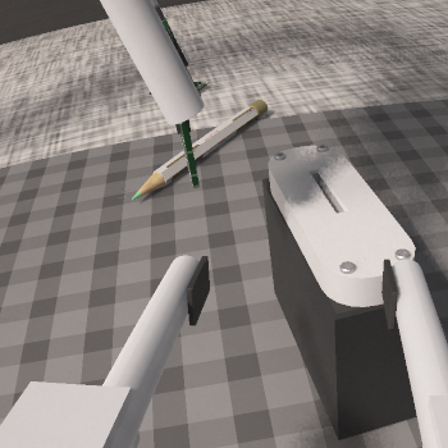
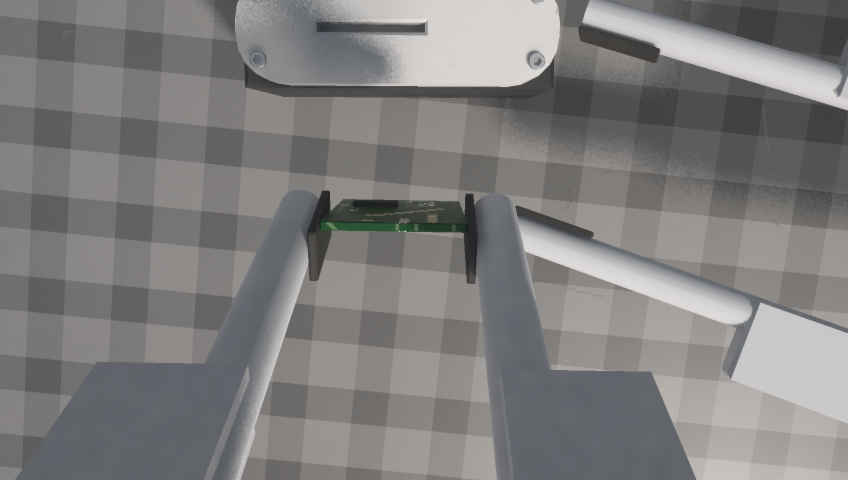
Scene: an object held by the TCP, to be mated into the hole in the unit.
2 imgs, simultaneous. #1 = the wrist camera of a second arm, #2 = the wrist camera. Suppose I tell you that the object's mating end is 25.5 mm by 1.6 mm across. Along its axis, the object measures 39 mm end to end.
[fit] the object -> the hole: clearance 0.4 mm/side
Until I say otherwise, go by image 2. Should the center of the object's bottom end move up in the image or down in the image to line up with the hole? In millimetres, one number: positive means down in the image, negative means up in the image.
-40.9

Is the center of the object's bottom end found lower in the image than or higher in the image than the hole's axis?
lower
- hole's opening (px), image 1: (327, 190)
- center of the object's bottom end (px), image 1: (190, 166)
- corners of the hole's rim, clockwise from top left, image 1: (310, 172), (317, 170), (345, 210), (337, 211)
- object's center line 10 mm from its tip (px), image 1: (184, 133)
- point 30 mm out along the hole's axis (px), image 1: (323, 101)
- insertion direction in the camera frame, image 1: [0.04, 0.76, 0.64]
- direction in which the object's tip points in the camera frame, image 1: [0.05, 0.76, 0.65]
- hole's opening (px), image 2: (370, 26)
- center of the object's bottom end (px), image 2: (401, 203)
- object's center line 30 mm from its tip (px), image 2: (395, 220)
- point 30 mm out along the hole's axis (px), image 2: (359, 6)
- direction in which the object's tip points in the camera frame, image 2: [-0.01, -0.15, 0.99]
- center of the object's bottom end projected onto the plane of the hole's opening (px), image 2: (404, 195)
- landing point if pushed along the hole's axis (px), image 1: (202, 231)
